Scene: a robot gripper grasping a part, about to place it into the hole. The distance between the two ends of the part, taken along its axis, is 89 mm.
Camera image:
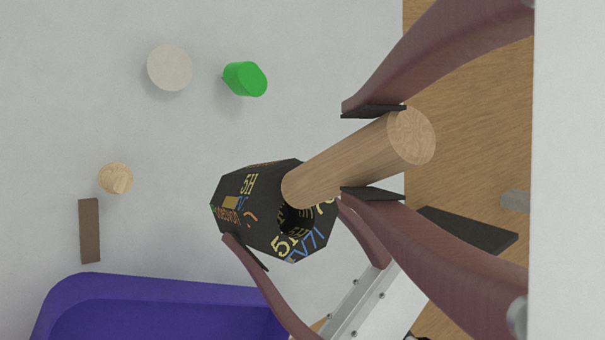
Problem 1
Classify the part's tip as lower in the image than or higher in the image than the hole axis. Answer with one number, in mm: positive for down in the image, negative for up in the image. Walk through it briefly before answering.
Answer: Tip at (297, 189), hole at (296, 217)
Gap along the axis ≈ 4.0 mm
Pushed straight in, it lands at (294, 189)
Its miss has a component of 27.4 px up in the image
Scale that way ≈ 1.82 px/mm
Offset = 27.4 / 1.82 = 15.1 mm
So: -15.1
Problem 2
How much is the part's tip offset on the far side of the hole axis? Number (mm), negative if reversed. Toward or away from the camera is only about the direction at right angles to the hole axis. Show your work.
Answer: Tip at (297, 189), hole at (296, 217)
Gap along the axis ≈ 4.0 mm
Pushed straight in, it lands at (294, 189)
Its miss has a component of 4.7 px towards the camera
Scale that way ≈ 1.64 px/mm
Offset = 4.7 / 1.64 = 2.9 mm
So: -2.9
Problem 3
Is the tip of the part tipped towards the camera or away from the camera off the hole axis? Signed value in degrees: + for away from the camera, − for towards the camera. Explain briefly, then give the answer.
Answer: Tip at (297, 189)
50 mm back along its center line: (350, 164)
If it were straight, that would be at (347, 191)
The difference has a component of 1.8 px away from the camera
At about 2.0 px/mm, that's 1.8 / 2.0 = 0.9 mm
Its back end leans asin(0.9 / 50) = 1° that way, so its tip points towards the camera
So: -1
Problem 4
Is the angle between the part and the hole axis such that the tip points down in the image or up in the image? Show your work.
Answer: Tip at (297, 189)
50 mm back along its center line: (350, 164)
If it were straight, that would be at (347, 191)
The difference has a component of 27.3 px up in the image
At about 2.34 px/mm, that's 27.3 / 2.34 = 11.7 mm
Its back end leans asin(11.7 / 50) = 14° that way, so its tip points down in the image
So: down
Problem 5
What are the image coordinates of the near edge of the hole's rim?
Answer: (277, 215)
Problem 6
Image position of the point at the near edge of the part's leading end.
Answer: (282, 187)
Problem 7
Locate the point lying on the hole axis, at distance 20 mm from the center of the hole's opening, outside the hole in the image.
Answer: (313, 220)
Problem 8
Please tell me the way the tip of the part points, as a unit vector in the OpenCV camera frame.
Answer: [-0.45, 0.28, 0.85]
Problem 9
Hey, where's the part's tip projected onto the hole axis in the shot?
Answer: (299, 218)
